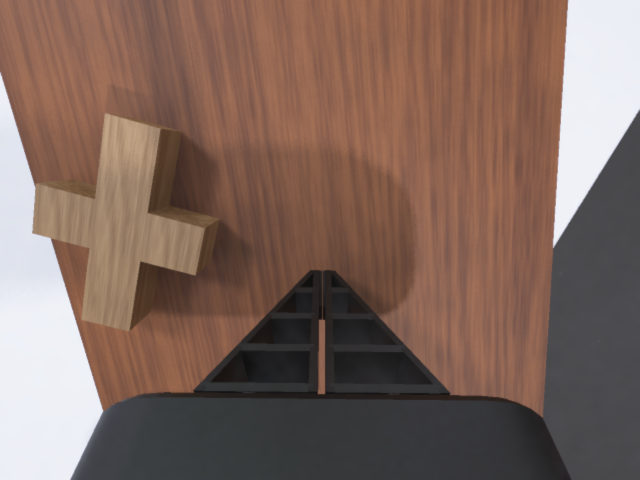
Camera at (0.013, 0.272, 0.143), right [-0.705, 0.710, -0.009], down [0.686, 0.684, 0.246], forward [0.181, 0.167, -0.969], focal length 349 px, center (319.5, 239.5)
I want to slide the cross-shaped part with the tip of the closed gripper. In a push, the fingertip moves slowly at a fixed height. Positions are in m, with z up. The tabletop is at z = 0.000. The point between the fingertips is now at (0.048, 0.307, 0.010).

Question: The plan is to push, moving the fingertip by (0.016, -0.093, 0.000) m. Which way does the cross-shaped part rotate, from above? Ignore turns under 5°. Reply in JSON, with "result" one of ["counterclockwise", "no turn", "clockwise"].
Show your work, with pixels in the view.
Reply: The push goes from (322, 277) to (112, 136).
In the view, it goes mostly left.
The center of mass is at (131, 225).
The push's line passes above the center of mass.
Pushing left, above the center of mass, turns it counterclockwise.
Answer: {"result": "counterclockwise"}

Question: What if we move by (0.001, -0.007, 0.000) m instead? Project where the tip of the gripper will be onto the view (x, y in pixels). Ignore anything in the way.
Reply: (308, 267)

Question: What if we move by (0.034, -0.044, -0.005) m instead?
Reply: (188, 256)
